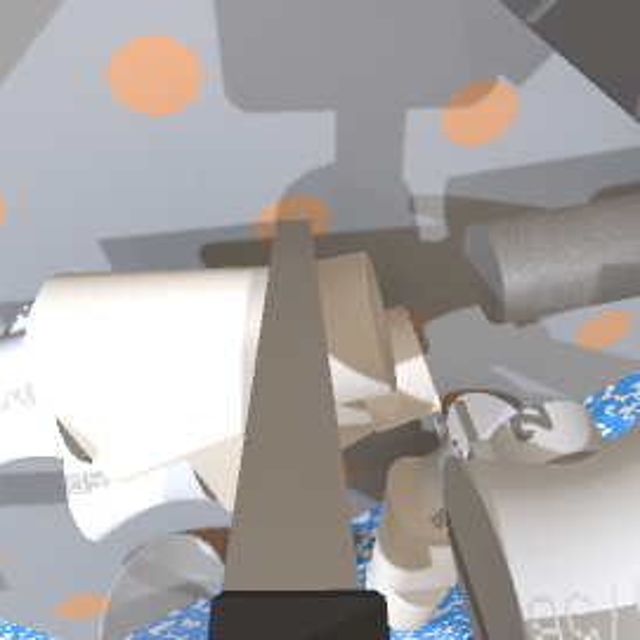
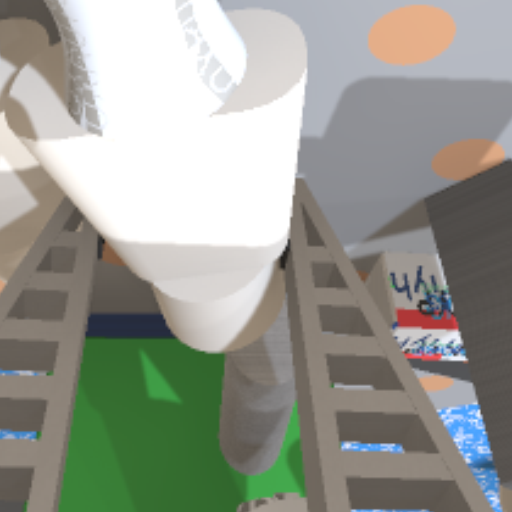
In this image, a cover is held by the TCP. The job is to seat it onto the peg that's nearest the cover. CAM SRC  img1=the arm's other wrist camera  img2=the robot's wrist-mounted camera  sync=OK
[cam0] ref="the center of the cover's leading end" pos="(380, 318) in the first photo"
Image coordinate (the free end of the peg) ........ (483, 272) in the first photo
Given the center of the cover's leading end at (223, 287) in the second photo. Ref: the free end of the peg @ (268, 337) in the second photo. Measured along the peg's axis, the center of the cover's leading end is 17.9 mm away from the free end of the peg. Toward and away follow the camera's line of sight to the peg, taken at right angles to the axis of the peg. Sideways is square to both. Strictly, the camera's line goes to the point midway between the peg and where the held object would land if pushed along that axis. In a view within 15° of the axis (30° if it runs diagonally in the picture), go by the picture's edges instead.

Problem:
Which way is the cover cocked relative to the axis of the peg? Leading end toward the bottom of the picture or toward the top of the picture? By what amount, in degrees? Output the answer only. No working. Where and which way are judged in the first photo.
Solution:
Up, 1°
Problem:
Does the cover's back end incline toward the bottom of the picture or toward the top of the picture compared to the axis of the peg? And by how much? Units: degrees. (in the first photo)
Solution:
Down, 1°
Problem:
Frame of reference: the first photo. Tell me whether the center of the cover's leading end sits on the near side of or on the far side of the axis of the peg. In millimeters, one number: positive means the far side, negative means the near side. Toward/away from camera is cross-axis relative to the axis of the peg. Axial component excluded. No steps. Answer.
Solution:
9
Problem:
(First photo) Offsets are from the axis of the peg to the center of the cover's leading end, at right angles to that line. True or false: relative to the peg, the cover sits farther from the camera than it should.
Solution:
True
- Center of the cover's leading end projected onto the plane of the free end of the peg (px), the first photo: (473, 300)
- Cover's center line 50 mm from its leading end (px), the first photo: (124, 372)
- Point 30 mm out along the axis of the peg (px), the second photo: (281, 270)
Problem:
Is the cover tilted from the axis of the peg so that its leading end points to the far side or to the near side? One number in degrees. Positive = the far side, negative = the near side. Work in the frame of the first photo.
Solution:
-15
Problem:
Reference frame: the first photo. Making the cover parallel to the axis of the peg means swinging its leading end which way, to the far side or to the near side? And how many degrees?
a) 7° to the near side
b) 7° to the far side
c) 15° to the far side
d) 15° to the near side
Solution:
c
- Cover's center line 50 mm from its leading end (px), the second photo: (165, 100)
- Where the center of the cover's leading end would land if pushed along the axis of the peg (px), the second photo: (220, 325)
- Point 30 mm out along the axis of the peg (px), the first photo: (314, 304)
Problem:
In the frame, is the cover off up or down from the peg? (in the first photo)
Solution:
down
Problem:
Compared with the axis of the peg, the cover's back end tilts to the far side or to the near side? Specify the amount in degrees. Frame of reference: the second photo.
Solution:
Far side, 6°
